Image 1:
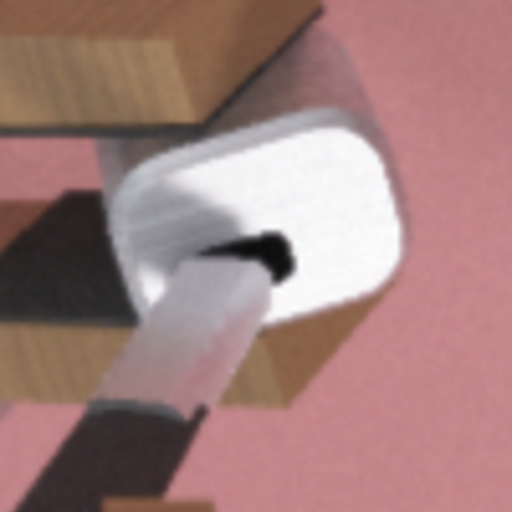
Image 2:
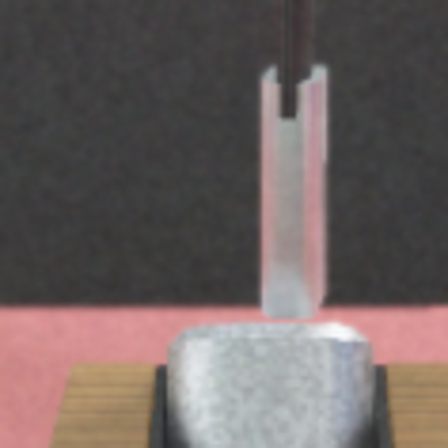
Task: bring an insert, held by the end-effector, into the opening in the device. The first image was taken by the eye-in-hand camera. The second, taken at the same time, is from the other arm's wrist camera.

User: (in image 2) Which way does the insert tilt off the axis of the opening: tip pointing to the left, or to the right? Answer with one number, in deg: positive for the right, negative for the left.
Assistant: -1

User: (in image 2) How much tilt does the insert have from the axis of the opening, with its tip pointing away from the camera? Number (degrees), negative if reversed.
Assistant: 27

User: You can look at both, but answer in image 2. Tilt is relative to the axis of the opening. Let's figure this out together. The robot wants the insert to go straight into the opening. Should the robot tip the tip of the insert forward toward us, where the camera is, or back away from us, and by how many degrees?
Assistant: Forward toward us, 27 degrees.

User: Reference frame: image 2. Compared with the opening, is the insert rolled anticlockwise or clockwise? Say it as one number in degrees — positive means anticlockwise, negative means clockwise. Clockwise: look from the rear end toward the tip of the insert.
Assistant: -8

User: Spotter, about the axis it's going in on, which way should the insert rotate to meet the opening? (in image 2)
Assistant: Counterclockwise
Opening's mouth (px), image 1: (244, 266)
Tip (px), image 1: (226, 284)
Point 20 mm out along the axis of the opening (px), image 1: (277, 380)
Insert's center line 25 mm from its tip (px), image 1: (116, 460)
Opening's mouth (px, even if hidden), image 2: (295, 336)
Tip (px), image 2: (293, 305)
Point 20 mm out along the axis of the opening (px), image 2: (294, 117)
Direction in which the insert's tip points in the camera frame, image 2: [0.00, 0.98, 0.21]
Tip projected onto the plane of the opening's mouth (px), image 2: (293, 333)
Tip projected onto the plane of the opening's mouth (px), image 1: (223, 270)

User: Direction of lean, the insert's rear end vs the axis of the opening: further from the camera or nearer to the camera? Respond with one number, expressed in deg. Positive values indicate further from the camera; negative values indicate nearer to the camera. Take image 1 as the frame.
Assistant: 1
